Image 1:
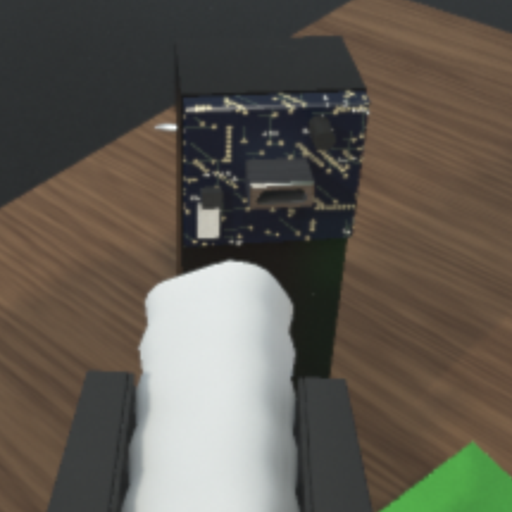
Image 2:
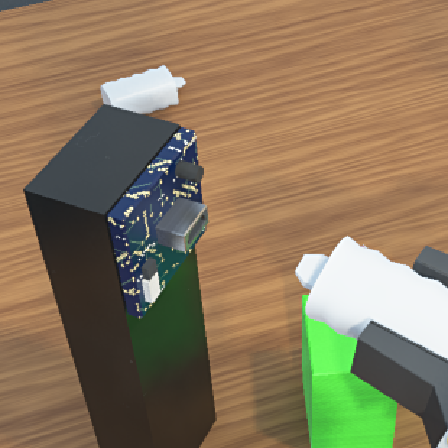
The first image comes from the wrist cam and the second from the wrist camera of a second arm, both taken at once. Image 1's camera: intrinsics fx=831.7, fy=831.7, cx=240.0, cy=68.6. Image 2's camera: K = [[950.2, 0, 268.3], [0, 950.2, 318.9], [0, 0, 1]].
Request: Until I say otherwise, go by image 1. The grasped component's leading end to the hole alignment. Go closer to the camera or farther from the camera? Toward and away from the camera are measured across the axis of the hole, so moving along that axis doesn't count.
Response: farther
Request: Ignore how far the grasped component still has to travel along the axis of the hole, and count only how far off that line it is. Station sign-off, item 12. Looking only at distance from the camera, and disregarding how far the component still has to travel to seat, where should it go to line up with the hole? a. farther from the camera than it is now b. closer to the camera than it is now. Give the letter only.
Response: a
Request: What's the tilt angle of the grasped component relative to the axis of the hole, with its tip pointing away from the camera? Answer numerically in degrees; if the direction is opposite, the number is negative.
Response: -5
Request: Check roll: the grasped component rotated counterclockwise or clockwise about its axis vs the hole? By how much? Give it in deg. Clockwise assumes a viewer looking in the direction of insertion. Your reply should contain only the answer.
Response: counterclockwise, 29 deg
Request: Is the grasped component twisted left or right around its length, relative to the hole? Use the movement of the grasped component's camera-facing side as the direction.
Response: left
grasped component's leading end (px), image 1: (220, 266)
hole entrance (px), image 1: (282, 196)
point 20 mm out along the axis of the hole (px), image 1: (297, 256)
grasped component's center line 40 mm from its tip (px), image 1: (211, 499)
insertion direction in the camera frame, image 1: [-0.12, -0.50, 0.86]
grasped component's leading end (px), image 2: (300, 263)
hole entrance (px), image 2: (197, 228)
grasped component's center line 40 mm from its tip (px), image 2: (436, 333)
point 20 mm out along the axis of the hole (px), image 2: (256, 247)
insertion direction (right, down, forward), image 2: [-0.91, -0.30, 0.30]
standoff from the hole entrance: 42.9 mm
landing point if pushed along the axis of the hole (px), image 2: (158, 219)
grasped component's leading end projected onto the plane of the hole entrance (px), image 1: (201, 128)
